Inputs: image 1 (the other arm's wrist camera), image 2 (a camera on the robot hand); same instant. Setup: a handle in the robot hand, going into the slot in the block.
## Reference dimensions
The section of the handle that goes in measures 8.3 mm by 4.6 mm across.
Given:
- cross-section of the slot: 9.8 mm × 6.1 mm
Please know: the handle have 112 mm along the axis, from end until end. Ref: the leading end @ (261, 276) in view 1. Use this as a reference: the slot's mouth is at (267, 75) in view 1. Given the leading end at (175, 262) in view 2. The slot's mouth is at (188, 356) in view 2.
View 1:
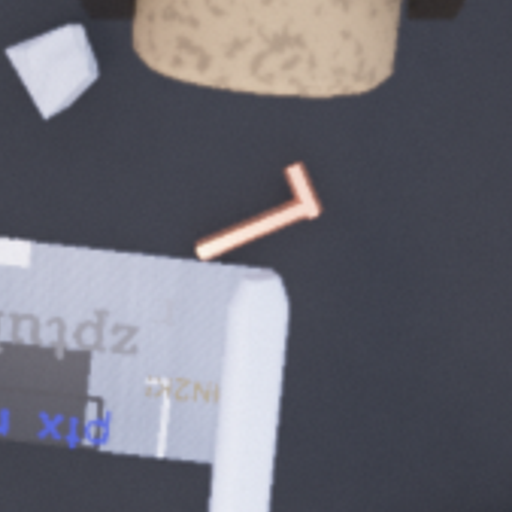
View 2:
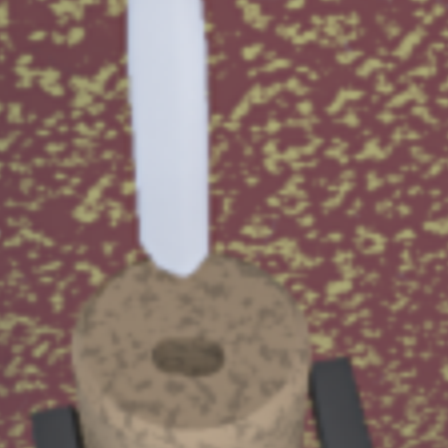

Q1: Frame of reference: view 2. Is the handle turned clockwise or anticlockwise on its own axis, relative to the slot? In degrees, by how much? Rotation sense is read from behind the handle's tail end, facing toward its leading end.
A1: Clockwise, 22°
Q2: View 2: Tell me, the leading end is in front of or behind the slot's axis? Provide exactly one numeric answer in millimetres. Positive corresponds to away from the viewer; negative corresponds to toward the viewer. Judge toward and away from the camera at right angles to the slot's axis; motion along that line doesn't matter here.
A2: -2.7
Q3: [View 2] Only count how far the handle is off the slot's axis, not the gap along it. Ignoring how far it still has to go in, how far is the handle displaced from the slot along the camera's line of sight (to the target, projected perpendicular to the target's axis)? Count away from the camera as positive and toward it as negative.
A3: -2.7 mm
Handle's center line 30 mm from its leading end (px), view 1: (241, 489)
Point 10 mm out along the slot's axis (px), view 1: (259, 156)
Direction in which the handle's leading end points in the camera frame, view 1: [0.09, -0.95, -0.30]
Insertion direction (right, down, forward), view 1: [0.10, -0.95, -0.29]
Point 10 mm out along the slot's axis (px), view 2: (187, 313)
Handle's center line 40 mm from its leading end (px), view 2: (165, 18)
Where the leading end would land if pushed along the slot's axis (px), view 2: (178, 373)
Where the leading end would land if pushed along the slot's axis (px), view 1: (280, 80)
